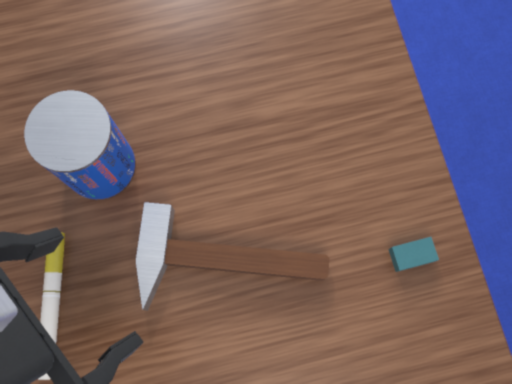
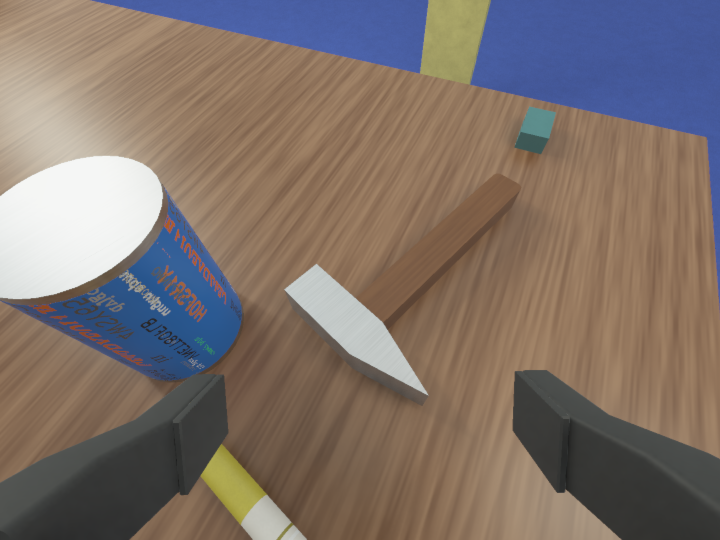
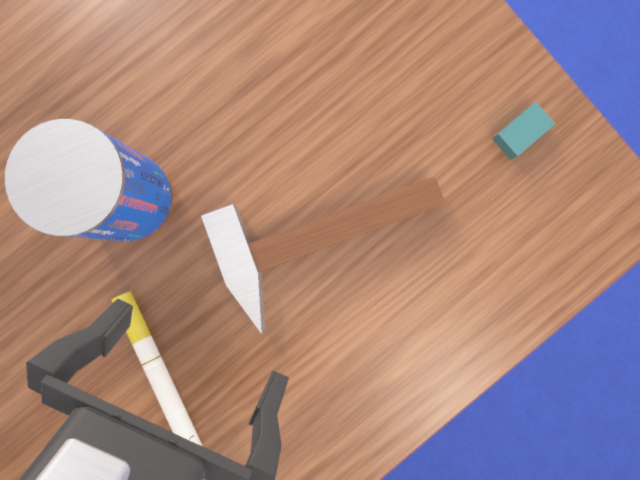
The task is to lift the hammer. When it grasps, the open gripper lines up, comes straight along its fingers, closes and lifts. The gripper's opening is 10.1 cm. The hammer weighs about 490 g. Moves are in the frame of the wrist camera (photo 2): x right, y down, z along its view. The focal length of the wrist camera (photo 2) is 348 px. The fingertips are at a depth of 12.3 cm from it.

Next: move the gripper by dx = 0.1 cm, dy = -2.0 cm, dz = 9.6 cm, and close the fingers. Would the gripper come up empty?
Yes.

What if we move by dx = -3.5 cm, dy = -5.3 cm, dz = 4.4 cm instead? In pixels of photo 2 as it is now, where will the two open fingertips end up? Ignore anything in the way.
(189, 258) and (399, 254)

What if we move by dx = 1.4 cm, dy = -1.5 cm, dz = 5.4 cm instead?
(294, 333) and (492, 330)

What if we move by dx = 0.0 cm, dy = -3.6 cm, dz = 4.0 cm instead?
(259, 295) and (475, 291)

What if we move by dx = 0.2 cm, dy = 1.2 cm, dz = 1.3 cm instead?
(243, 422) and (502, 419)

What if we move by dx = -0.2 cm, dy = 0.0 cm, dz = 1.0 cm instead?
(231, 394) and (496, 391)

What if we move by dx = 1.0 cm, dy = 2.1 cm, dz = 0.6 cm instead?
(260, 453) and (532, 451)

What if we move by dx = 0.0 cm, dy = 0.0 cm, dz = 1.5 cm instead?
(241, 389) and (496, 386)

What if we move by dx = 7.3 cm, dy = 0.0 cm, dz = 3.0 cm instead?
(417, 377) and (649, 374)
